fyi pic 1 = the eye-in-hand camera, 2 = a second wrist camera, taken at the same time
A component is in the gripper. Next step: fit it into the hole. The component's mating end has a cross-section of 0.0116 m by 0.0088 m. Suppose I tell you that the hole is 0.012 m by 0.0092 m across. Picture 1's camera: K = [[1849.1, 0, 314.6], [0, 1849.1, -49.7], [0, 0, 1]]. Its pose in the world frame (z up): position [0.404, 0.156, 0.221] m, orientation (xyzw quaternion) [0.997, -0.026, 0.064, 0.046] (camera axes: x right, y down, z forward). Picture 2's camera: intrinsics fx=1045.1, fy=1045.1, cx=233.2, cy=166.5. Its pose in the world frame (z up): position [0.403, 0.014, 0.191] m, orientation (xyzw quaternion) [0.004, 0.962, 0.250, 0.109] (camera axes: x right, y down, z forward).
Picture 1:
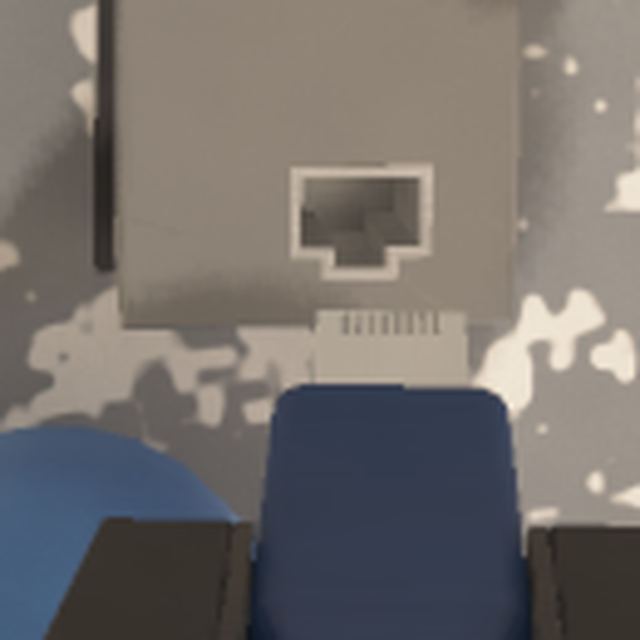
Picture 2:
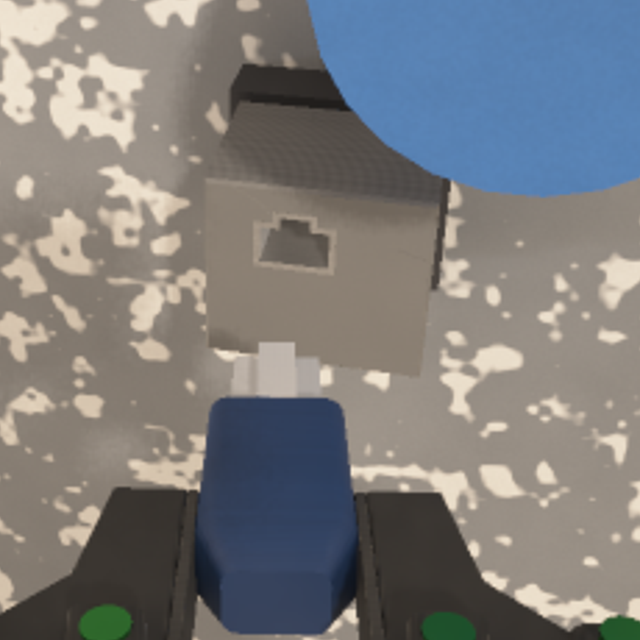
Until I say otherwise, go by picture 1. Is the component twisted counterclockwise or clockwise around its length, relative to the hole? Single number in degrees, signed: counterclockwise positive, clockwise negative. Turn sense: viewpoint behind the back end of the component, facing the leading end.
2
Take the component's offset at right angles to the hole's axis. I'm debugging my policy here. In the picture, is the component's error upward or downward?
Downward
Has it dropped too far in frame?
Yes
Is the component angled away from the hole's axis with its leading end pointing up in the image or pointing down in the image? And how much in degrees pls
12° up
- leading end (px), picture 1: [390, 347]
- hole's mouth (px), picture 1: [361, 212]
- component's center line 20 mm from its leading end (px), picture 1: [390, 492]
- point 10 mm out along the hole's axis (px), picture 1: [378, 236]
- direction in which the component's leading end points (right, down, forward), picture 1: [0.04, -0.30, 0.95]
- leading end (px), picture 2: [276, 377]
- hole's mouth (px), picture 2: [294, 248]
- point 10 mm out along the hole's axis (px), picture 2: [284, 281]
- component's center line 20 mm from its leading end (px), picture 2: [276, 457]
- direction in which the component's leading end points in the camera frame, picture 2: [0.04, -0.30, 0.95]
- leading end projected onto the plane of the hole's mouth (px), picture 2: [313, 238]
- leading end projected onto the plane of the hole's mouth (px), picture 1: [328, 237]
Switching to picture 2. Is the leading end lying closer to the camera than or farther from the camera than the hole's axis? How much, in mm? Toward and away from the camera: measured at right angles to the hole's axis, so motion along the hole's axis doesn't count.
3 mm closer
